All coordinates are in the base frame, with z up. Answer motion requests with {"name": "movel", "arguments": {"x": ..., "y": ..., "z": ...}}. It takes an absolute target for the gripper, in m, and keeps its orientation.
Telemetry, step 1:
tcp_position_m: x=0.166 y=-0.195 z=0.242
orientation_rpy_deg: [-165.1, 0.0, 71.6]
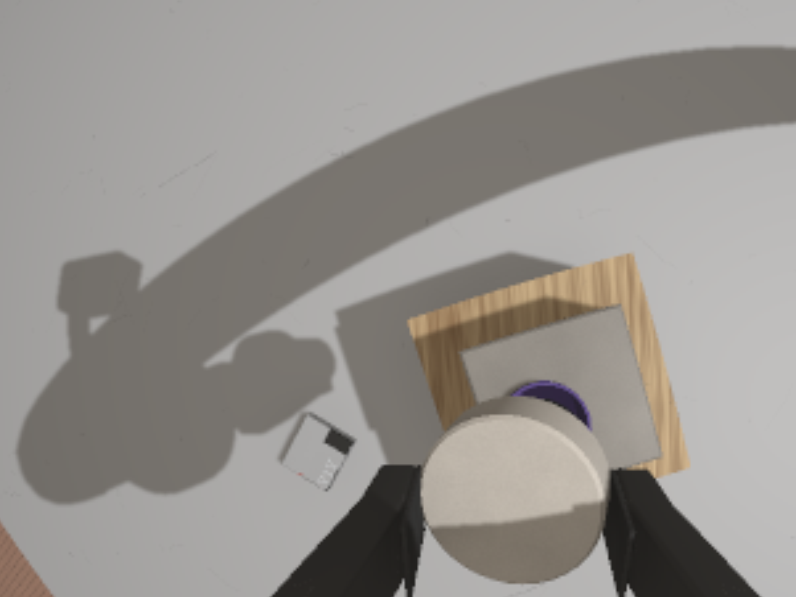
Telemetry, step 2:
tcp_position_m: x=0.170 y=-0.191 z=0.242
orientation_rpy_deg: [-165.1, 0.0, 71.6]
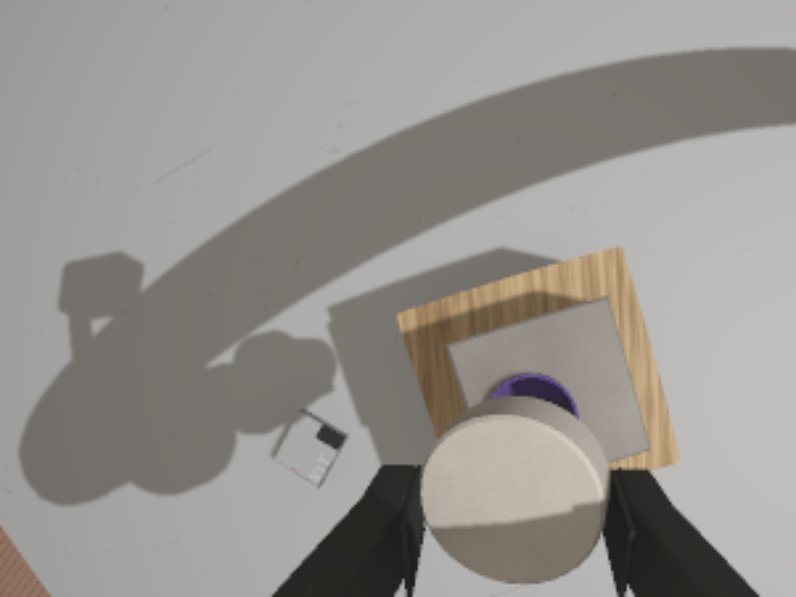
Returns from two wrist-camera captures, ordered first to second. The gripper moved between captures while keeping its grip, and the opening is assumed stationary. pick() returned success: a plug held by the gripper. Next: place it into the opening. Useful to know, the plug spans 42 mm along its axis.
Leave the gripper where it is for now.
{"name": "movel", "arguments": {"x": 0.170, "y": -0.191, "z": 0.242}}

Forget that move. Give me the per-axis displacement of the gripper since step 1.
x=0.004 y=0.004 z=0.000

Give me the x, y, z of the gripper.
x=0.170 y=-0.191 z=0.242
